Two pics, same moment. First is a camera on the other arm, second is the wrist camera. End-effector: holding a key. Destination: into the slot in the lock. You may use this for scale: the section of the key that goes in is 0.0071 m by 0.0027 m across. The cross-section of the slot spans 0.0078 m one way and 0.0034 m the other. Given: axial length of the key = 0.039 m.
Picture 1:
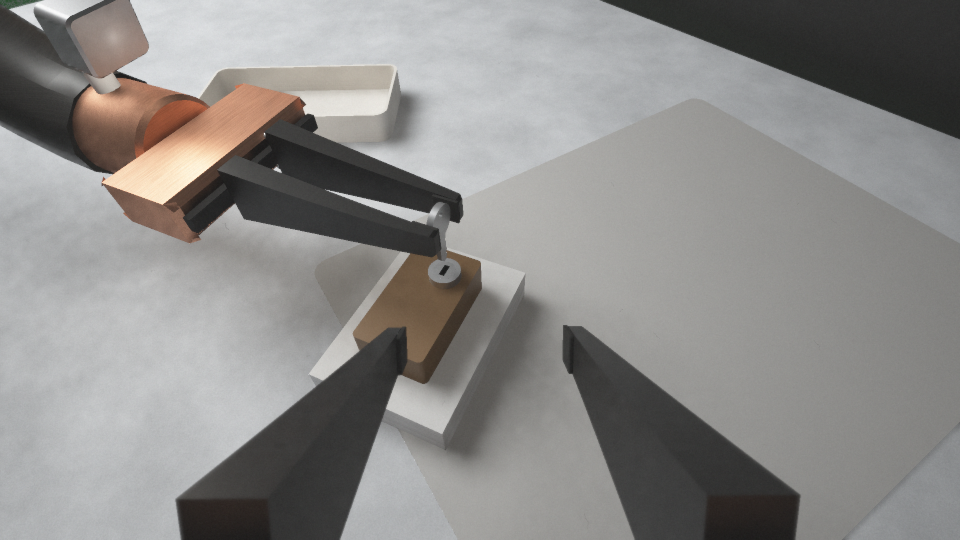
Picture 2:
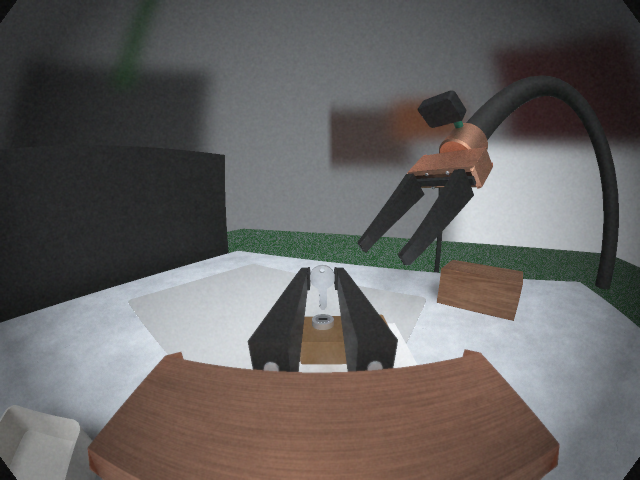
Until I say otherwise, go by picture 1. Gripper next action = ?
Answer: It's lined up and straight, so push it straight in.
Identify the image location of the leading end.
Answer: (443,259)
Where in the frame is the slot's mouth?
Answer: (444,270)
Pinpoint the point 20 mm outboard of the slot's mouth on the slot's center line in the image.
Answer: (441,246)
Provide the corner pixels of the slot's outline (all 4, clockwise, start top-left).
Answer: (444,264), (450,266), (443,276), (438,274)
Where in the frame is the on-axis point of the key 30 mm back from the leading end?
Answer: (438,220)
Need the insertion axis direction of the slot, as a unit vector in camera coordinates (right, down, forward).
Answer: [0.03, 0.65, 0.76]
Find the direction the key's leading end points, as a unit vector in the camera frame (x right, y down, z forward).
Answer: [0.03, 0.65, 0.76]
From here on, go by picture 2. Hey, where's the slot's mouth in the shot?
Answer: (322,319)
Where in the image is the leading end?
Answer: (322,309)
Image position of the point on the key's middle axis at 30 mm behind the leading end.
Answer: (322,275)
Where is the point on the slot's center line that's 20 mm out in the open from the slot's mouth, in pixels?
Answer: (322,298)
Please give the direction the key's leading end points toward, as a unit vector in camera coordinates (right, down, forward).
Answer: [0.02, 0.98, 0.17]
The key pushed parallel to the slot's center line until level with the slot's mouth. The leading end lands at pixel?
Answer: (322,319)
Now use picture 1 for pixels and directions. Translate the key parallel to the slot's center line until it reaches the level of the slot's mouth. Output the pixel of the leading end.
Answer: (444,270)
